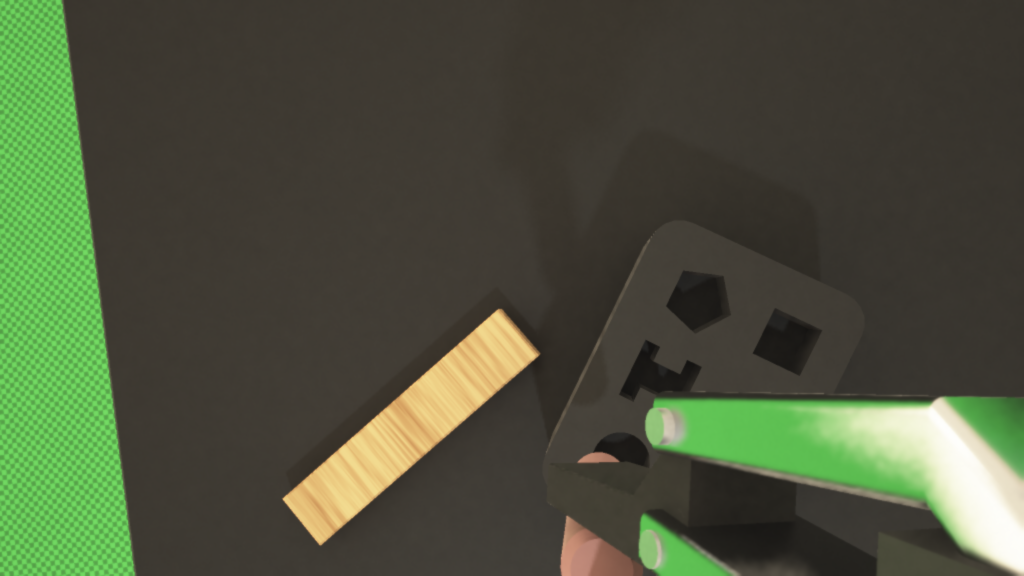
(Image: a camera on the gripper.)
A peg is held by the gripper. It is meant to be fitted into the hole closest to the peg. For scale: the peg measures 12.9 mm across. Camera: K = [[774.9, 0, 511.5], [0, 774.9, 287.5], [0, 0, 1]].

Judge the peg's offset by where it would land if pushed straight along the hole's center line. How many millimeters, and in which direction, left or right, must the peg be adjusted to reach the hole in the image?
6 mm, right

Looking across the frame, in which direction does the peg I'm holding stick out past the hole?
To the left.

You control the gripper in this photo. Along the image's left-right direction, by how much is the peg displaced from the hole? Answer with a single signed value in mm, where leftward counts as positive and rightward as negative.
+6 mm
